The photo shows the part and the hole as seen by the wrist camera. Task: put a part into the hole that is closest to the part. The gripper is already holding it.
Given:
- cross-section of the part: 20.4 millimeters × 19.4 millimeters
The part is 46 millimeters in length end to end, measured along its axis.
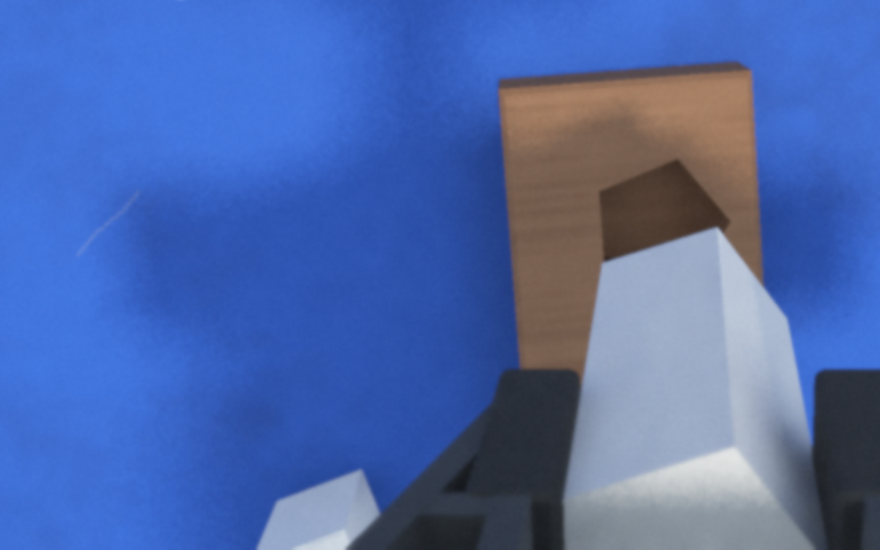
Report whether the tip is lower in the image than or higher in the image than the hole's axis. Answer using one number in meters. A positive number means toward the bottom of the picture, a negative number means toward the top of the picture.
-0.0115
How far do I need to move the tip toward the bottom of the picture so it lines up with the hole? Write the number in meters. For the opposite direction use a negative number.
0.0115
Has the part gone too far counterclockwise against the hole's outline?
No
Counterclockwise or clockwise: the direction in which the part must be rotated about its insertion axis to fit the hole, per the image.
counterclockwise
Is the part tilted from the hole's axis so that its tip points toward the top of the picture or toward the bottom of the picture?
Up
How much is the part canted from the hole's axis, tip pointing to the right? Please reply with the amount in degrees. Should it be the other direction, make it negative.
7
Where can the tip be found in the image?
(685, 319)
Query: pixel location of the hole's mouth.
(660, 227)
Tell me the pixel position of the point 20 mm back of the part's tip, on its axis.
(686, 407)
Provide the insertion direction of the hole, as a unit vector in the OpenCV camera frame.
[-0.13, -0.11, 0.99]
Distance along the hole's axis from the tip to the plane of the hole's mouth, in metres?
Can't tell exactly when looking along the axis: roughly 0.0760 to 0.1010 m. A look from the side would help.
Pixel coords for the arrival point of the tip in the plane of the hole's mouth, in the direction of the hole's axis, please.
(621, 164)
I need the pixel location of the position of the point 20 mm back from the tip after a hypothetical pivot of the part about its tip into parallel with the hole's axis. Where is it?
(712, 384)
